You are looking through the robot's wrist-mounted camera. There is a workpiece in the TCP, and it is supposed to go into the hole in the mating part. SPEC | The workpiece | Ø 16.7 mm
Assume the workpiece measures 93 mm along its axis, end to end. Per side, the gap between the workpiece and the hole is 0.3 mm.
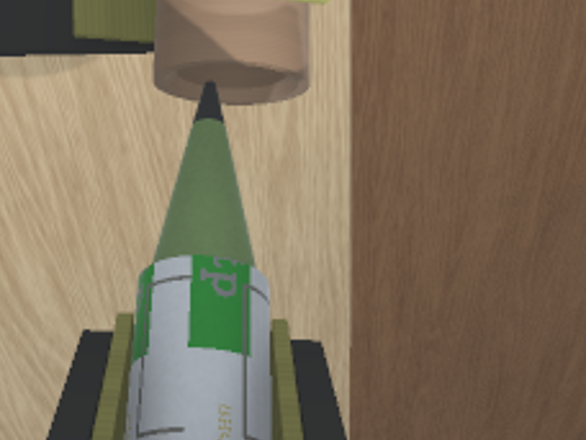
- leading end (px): (210, 84)
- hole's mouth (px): (230, 84)
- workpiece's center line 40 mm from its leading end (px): (201, 352)
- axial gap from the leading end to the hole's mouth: 1.9 mm
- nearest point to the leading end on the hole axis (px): (230, 96)
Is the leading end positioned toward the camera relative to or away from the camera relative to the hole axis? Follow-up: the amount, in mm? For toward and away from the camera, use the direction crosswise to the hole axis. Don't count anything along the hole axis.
toward, 6.3 mm
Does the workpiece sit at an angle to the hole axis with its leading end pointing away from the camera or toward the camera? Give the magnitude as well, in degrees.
away, 20 deg
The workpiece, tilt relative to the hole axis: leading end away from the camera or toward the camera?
away
